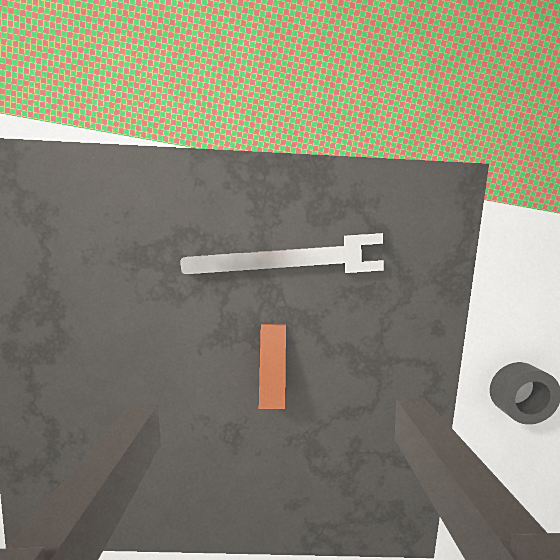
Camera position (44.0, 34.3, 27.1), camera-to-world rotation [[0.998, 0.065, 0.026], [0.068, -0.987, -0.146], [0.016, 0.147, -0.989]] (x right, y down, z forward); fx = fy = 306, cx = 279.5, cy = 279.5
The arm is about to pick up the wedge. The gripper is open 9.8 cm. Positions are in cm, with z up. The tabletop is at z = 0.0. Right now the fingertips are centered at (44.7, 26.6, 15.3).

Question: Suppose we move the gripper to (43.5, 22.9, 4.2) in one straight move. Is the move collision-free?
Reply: Yes.
